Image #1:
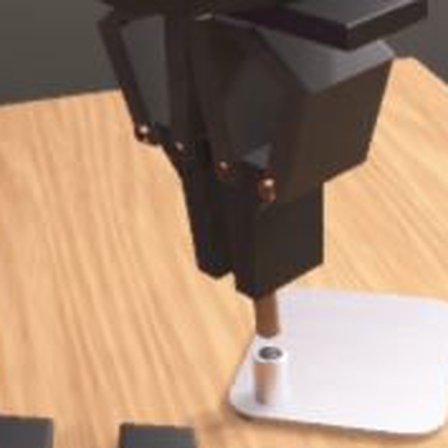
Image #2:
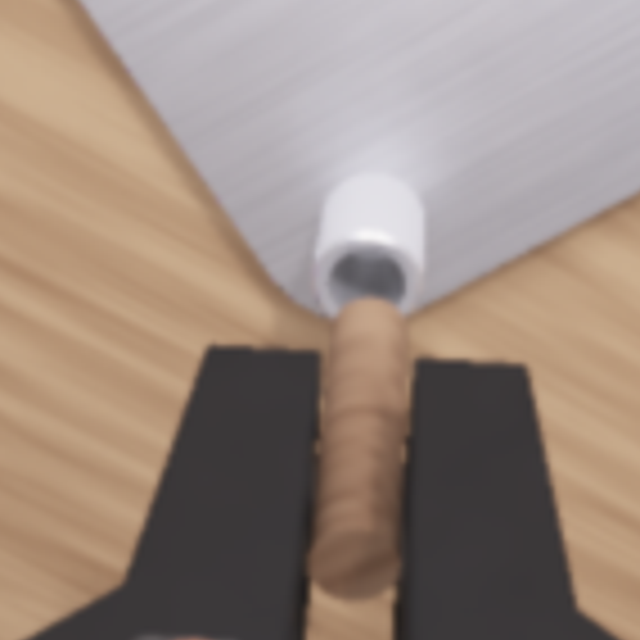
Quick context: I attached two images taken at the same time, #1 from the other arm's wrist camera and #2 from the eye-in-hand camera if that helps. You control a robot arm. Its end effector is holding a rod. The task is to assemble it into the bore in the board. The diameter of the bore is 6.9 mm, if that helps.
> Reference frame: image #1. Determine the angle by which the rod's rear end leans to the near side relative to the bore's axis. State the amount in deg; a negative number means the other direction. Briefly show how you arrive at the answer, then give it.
If it were straight, the rod would be seen about 59° from end-on
It's seen about 55° from end-on
Its rear end leans 59 - 55 = 4° to the near side, so its leading end points to the far side
=> 4

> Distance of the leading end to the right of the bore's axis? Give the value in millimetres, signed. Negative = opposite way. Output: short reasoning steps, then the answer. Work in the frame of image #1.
Leading end at (268, 331), bore at (269, 353)
Gap along the axis ≈ 7.5 mm
Pushed straight in, it lands at (269, 355)
Its miss has a component of 0.5 px left
Scale that way ≈ 3.69 px/mm
Offset = 0.5 / 3.69 = 0.1 mm
=> -0.1

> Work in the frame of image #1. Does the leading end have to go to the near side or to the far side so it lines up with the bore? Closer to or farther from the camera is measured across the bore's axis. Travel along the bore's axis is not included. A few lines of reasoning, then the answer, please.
Image #1: leading end at (268, 331), bore at (269, 353)
Image #2: leading end at (369, 331), bore at (366, 284)
Let g be the gap along the axis, d the offset away from image #1's camera, and s the offset to the right in image #1
s ≈ -0.1 mm
In image #1 it looks 5.8 mm out along the axis: 0.84 g + 0.54 d = 5.8
In image #2 it looks 3.9 mm out along the axis: 0.43 g - 0.57 d - 0.69 s = 3.9
Solving: g = 7.6 mm, d = -1.0 mm
=> far side

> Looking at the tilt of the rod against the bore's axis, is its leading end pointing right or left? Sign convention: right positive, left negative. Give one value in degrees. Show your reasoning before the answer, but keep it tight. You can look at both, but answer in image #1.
Leading end at (268, 331)
10 mm back along its center line: (265, 300)
If it were straight, that would be at (267, 299)
The difference has a component of 2.4 px left
At about 3.8 px/mm, that's 2.4 / 3.8 = 0.6 mm
Its rear end leans asin(0.6 / 10) = 3° that way, so its leading end points right
=> 3
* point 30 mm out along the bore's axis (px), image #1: (267, 255)
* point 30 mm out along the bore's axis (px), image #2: (349, 461)
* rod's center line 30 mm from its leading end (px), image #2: (354, 560)
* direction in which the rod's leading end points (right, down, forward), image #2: [-0.03, -0.47, 0.88]
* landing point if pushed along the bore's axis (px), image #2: (373, 292)

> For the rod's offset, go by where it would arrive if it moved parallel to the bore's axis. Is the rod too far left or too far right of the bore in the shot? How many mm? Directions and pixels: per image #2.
Right, 0.6 mm

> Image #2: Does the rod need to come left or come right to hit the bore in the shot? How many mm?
Left, 0.6 mm
